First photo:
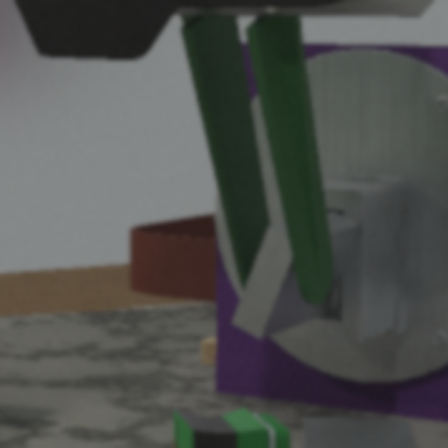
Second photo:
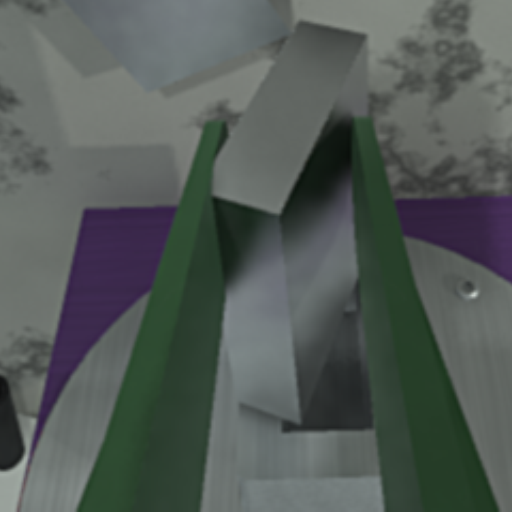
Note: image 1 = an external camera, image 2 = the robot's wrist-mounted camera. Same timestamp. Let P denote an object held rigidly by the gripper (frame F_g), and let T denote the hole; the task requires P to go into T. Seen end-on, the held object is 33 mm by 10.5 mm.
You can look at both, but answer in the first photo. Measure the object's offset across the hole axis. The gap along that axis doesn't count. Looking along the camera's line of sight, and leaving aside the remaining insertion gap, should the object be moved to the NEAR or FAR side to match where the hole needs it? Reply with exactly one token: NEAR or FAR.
FAR

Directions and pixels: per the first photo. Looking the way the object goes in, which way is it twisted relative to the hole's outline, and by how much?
Clockwise, 22.2°

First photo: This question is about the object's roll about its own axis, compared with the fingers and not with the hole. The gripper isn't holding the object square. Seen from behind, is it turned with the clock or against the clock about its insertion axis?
It's turned with the clock.

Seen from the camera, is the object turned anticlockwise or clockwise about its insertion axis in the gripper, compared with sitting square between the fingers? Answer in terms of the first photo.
Clockwise

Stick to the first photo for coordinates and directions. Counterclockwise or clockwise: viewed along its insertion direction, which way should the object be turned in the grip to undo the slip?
It should be turned counterclockwise in the grip.
